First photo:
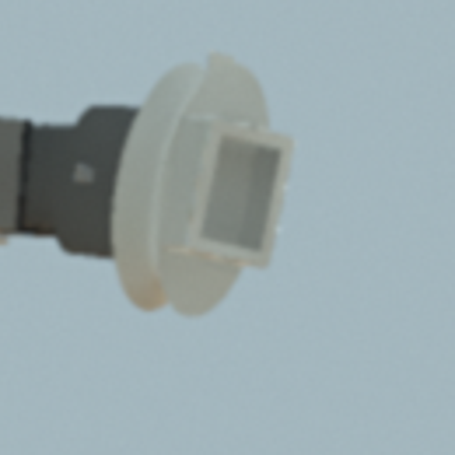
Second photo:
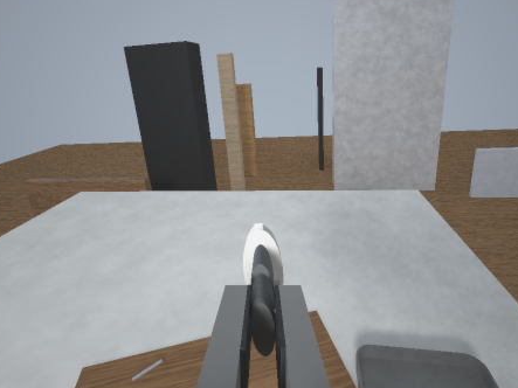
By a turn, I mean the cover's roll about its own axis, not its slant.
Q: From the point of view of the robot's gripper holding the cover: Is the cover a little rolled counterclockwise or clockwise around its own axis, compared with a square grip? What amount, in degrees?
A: counterclockwise, 7 degrees
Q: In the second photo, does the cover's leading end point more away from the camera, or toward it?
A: away
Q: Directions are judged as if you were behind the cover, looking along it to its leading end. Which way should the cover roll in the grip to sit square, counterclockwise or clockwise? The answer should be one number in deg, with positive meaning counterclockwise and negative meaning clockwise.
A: -7
